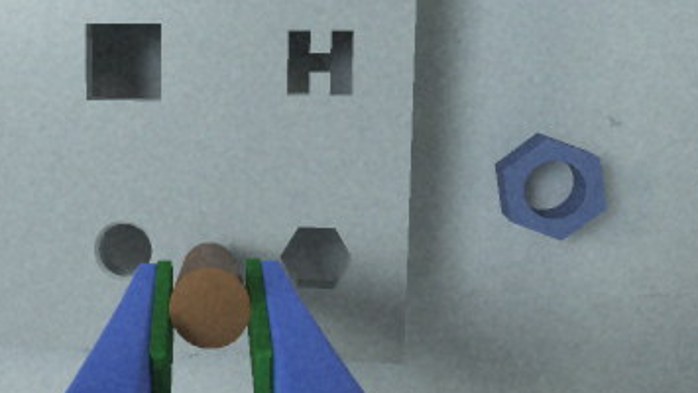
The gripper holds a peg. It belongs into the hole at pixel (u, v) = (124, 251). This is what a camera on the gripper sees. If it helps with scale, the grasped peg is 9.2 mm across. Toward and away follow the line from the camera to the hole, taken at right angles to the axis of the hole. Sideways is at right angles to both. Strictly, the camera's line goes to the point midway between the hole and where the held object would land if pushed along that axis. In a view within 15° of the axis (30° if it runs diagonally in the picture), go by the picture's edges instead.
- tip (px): (209, 269)
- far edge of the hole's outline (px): (112, 273)
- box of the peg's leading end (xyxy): [182, 242, 236, 297]
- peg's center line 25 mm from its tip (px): (209, 283)
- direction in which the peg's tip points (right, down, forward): [0.08, 0.04, 1.00]
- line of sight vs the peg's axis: 5°
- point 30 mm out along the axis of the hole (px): (87, 300)
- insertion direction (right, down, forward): [0.17, -0.14, 0.97]
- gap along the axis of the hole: 0.36 cm
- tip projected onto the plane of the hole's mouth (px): (211, 264)
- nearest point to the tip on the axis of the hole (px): (120, 256)

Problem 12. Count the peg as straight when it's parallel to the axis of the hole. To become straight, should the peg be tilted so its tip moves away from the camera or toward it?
It should be tilted so its tip moves toward the camera.
